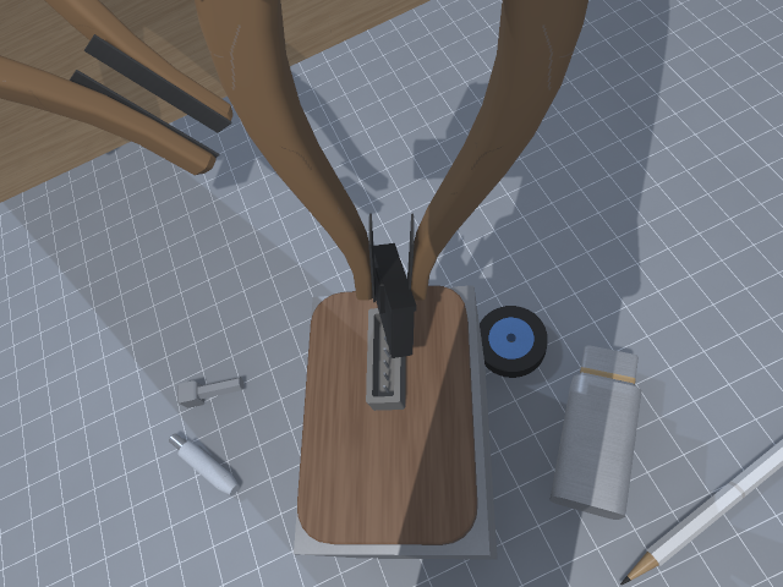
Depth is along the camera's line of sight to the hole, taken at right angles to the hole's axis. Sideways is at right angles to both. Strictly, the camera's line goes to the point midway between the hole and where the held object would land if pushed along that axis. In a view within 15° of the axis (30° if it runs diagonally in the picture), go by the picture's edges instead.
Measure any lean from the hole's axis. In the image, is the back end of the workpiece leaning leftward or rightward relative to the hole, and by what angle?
Rightward, 19°
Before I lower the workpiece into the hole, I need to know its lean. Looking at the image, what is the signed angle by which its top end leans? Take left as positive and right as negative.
-19°
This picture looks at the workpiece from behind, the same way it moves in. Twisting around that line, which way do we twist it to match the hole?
Clockwise.
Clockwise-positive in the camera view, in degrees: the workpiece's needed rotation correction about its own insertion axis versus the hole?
14°
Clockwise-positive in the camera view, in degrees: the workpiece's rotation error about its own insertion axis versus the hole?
-14°
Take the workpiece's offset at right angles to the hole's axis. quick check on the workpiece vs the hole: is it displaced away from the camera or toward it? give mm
away from the camera, 5 mm
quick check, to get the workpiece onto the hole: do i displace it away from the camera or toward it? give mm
toward the camera, 5 mm
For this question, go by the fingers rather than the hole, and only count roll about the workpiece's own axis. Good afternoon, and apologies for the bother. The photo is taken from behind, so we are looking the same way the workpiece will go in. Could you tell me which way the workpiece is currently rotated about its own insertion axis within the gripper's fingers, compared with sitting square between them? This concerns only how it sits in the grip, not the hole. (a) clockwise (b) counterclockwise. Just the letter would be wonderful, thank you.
b
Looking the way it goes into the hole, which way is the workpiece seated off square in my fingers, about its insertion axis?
Counterclockwise
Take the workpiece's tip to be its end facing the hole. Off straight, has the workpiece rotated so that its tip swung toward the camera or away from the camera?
Toward the camera
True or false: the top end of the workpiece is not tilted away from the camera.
False
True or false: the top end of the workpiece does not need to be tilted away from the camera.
True
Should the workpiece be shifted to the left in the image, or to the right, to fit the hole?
It should be shifted to the left.
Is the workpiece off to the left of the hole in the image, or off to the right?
It's off to the right.
